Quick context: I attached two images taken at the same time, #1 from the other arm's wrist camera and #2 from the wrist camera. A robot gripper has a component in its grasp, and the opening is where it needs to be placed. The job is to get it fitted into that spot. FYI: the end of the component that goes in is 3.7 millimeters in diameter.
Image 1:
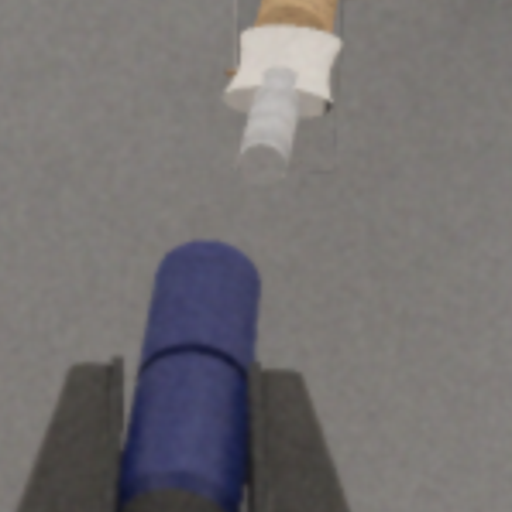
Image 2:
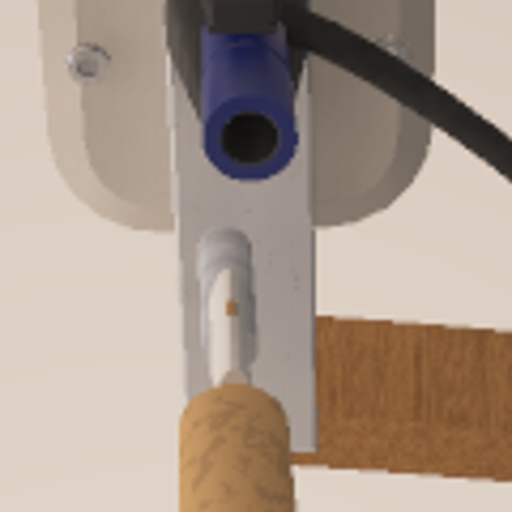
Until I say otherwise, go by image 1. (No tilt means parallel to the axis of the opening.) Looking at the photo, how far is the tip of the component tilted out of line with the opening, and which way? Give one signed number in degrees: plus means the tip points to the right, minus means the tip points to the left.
-4°
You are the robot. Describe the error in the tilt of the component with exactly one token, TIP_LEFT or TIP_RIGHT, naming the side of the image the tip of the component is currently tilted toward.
TIP_LEFT
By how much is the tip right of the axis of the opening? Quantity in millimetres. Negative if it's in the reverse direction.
3
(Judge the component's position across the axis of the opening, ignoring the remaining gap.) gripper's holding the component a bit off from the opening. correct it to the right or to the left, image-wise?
to the left
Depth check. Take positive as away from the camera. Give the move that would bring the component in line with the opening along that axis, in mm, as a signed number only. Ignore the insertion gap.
+2
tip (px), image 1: (262, 165)
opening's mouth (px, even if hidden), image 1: (207, 285)
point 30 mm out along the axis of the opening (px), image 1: (233, 89)
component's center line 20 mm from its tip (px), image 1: (287, 55)
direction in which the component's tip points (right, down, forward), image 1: [-0.16, 0.65, -0.74]
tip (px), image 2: (225, 247)
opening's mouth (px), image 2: (250, 138)
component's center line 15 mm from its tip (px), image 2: (230, 358)
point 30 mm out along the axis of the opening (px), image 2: (261, 314)
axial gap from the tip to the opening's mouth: 13 mm
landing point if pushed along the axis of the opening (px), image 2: (222, 175)
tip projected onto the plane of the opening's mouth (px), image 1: (253, 261)
